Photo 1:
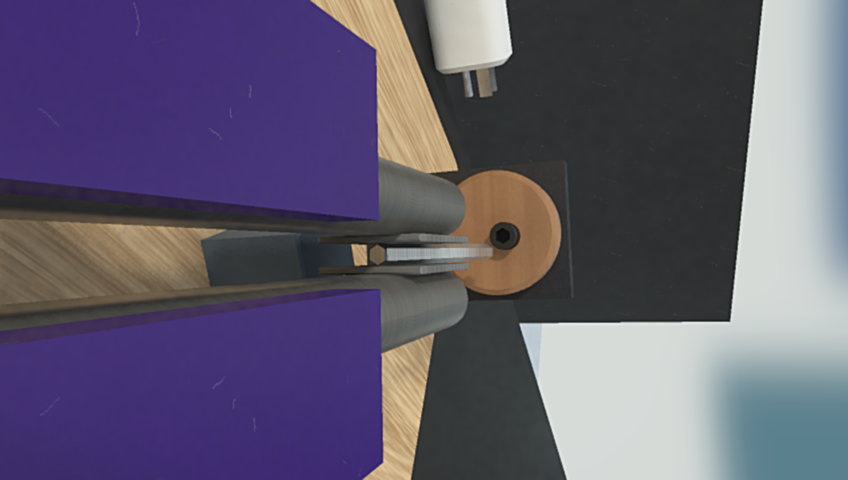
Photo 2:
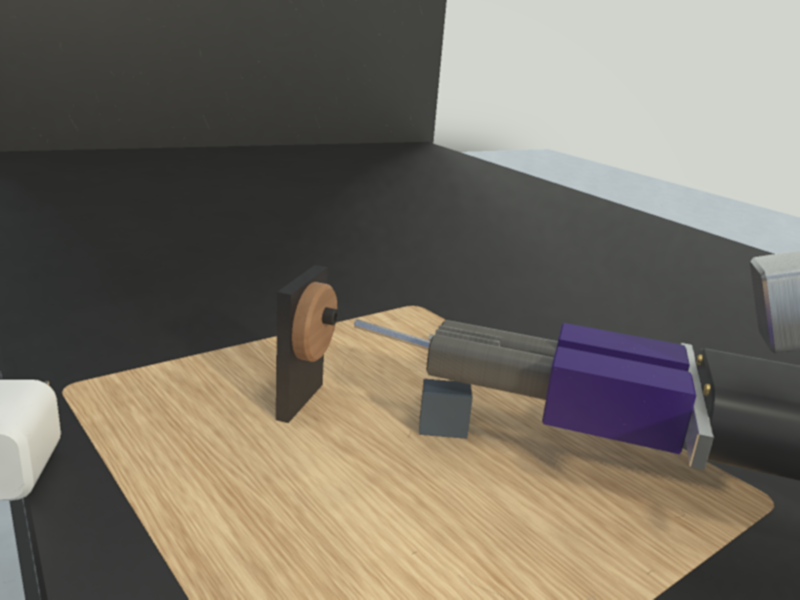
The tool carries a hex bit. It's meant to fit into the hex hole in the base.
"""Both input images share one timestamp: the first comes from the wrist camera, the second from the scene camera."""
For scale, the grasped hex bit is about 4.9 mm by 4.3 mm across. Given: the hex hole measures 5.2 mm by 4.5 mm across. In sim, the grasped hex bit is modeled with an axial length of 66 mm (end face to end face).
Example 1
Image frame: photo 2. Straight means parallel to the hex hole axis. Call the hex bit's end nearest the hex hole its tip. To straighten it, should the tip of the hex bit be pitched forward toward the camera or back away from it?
The tip should be pitched back away from the camera.
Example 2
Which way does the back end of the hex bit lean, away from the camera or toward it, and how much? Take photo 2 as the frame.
Away from the camera, 3 degrees.
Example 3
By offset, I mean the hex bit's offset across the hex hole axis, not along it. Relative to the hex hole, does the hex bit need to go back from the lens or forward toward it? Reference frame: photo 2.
Forward toward the lens, 6 mm.
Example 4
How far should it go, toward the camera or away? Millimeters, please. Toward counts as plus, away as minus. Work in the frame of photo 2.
+6 mm
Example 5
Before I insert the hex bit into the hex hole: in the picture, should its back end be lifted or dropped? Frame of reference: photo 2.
Lifted
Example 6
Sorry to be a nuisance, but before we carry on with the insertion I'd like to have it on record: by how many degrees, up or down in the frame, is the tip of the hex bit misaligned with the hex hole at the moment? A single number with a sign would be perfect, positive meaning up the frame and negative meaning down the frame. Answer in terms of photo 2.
+5°
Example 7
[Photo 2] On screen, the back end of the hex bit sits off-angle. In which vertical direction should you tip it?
Up
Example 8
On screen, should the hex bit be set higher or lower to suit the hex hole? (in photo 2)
higher
